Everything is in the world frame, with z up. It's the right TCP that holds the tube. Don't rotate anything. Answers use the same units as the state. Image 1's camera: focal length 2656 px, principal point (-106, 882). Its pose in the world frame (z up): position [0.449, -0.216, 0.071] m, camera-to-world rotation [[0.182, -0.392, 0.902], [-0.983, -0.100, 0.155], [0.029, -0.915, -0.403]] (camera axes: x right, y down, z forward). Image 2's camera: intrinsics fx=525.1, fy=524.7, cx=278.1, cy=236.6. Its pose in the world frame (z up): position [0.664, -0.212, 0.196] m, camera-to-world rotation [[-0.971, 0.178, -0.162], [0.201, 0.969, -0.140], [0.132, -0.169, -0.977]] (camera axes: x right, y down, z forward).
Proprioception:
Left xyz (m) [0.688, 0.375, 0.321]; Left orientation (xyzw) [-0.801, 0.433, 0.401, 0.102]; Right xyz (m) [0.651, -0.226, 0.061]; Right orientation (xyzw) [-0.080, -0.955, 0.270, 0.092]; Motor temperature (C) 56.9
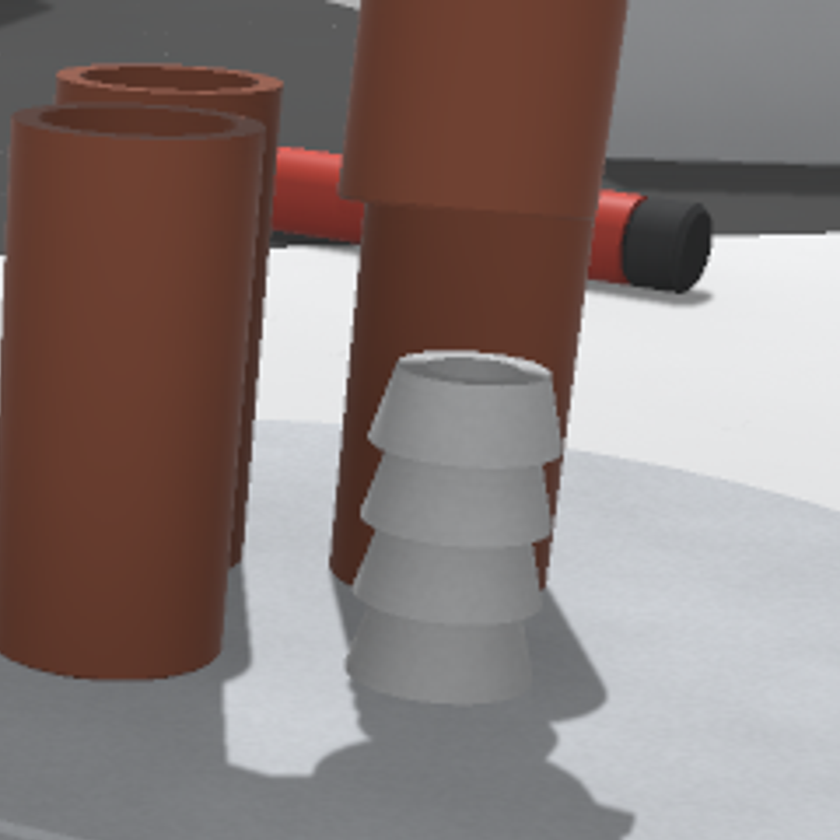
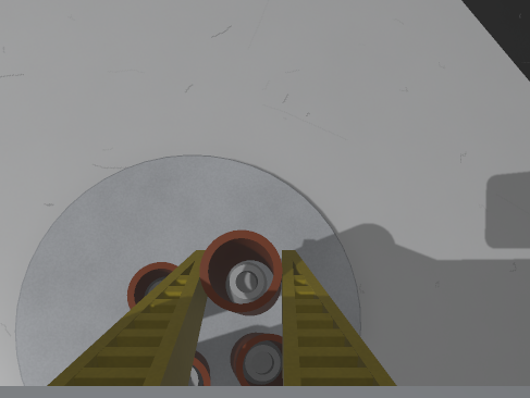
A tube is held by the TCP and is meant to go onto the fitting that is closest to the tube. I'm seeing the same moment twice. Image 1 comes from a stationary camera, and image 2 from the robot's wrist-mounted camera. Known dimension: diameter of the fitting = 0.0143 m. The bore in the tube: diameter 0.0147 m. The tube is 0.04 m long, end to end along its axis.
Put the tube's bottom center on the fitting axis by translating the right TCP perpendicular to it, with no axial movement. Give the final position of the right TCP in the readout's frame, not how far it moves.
[0.651, -0.228, 0.061]
